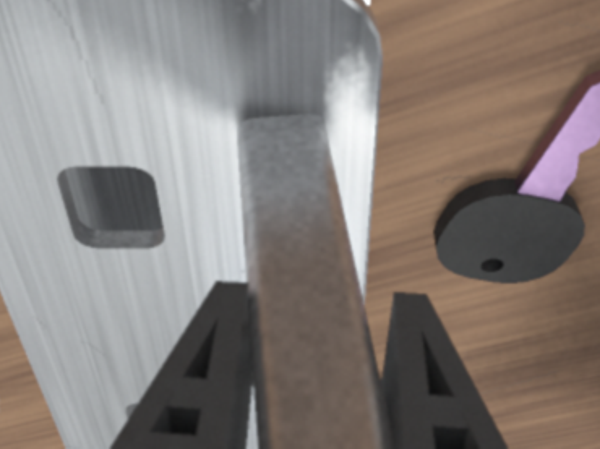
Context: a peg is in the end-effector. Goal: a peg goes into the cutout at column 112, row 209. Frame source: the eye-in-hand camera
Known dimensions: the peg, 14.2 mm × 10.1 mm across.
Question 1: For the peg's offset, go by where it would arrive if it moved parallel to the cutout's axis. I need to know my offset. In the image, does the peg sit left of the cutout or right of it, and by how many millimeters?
Right of it, 19.2 mm

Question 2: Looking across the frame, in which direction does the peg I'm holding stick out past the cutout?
To the right.

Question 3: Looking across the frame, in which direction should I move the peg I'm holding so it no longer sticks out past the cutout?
To the left.

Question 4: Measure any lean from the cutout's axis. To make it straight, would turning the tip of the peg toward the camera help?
Yes

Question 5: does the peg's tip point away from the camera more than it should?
yes

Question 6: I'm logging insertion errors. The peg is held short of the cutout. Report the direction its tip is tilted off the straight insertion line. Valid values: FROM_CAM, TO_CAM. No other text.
FROM_CAM

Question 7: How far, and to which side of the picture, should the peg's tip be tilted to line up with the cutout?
7° to the right

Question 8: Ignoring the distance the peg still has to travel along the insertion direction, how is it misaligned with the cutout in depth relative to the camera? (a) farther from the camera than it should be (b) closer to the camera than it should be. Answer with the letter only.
b

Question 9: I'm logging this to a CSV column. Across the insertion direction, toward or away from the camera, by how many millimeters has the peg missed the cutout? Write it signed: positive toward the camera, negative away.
14.1
